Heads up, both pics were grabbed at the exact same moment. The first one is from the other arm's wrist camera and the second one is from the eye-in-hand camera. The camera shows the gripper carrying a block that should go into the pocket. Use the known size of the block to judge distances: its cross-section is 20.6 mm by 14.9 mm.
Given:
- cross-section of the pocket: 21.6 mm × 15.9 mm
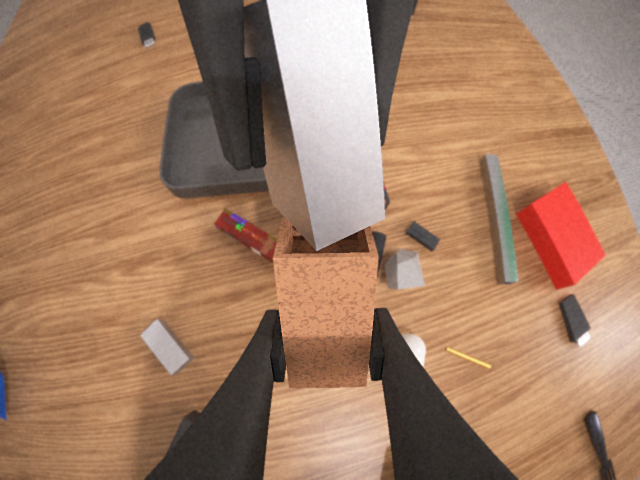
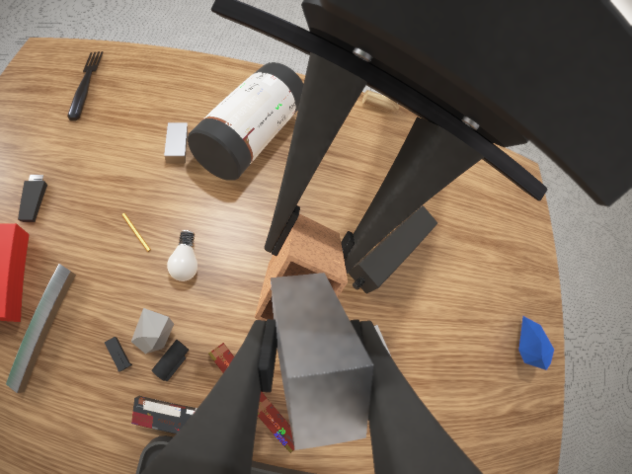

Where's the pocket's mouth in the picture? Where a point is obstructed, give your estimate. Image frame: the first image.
(325, 226)
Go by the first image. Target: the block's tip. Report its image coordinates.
(324, 210)
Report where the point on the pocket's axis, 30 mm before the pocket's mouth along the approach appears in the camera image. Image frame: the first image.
(322, 77)
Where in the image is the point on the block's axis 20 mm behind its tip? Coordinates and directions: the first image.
(308, 116)
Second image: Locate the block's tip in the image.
(299, 308)
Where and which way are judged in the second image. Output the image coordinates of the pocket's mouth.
(299, 301)
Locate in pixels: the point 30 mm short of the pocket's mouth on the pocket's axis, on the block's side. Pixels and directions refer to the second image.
(294, 373)
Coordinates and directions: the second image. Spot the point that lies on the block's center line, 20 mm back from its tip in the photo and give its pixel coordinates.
(311, 348)
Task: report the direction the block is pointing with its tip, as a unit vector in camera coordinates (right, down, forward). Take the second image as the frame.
[-0.19, -0.30, 0.94]
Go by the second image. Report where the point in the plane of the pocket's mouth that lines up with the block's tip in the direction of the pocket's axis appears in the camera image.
(299, 301)
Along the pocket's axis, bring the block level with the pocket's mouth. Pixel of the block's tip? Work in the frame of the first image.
(325, 226)
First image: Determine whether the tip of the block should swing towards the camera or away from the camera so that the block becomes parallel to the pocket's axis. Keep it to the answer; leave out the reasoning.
towards
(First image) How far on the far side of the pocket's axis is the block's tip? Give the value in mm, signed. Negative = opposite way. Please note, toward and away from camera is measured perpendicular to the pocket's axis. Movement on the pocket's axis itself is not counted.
-0.1
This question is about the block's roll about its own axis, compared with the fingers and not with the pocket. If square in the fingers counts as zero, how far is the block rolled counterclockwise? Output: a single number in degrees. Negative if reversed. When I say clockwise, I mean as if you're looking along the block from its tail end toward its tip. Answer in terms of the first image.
2
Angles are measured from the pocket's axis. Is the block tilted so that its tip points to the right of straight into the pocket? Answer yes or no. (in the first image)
yes
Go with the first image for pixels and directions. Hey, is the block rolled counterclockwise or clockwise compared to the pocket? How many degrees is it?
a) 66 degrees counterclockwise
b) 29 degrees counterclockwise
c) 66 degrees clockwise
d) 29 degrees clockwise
b
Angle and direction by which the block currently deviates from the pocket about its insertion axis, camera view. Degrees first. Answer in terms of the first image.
29° counterclockwise
